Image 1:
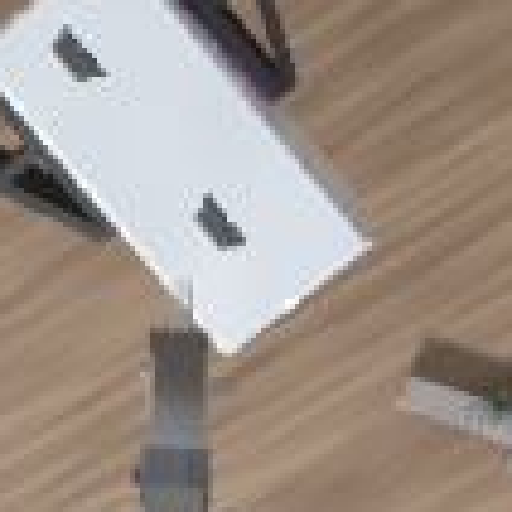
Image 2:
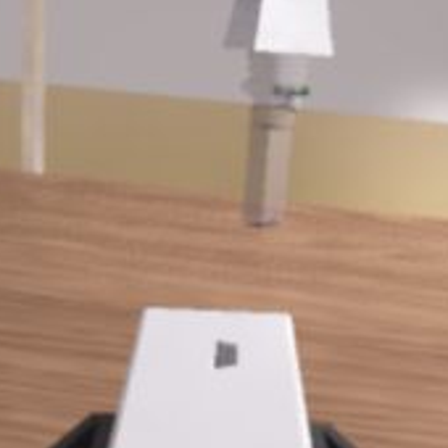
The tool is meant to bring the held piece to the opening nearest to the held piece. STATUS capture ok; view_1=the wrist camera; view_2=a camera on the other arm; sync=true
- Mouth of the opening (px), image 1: [218, 225]
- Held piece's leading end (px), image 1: [180, 303]
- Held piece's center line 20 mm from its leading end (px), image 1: [177, 385]
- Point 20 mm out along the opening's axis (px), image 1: [209, 270]
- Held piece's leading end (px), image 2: [265, 224]
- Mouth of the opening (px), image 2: [225, 354]
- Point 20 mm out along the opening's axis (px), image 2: [231, 233]
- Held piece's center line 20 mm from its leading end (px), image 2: [276, 89]
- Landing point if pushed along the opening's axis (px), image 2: [258, 353]
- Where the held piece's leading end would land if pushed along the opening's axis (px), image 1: [192, 252]
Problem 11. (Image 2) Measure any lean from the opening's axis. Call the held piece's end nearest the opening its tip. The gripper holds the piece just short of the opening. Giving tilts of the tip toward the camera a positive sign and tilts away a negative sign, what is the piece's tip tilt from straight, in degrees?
+7°
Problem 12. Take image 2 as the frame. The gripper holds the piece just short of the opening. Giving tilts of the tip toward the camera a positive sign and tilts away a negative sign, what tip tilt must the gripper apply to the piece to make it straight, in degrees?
-7°
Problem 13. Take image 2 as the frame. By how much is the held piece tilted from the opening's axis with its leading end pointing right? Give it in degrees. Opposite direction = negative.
-1
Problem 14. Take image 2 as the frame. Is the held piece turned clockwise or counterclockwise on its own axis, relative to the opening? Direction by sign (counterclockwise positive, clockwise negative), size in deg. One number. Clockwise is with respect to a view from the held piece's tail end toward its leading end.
-42
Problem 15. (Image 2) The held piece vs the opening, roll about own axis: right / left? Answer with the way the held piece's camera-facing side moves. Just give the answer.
Left
